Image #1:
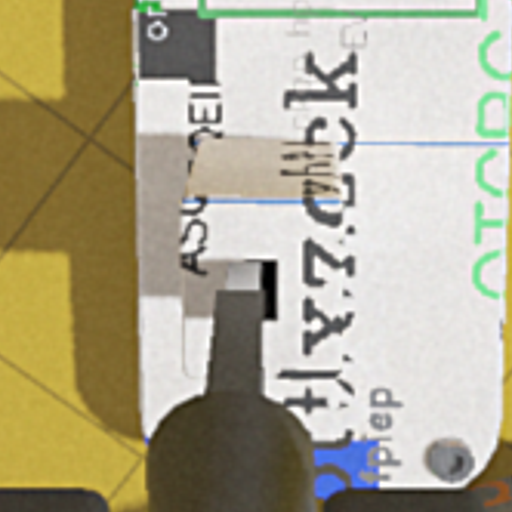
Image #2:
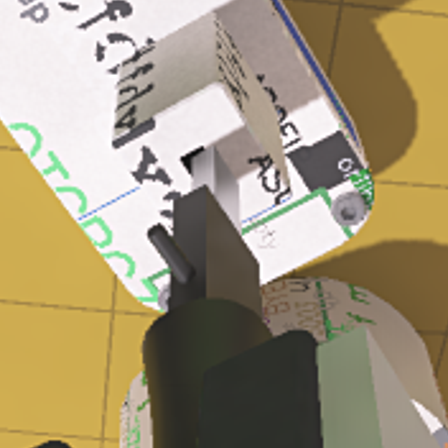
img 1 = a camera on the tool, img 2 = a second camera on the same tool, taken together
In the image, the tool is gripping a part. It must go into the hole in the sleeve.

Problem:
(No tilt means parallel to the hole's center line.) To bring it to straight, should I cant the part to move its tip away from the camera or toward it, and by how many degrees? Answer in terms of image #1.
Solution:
Tip away from the camera, 2°

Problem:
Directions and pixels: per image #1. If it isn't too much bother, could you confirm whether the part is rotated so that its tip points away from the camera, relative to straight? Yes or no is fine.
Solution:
No

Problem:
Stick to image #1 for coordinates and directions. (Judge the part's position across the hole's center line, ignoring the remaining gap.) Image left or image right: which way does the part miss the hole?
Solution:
Image left
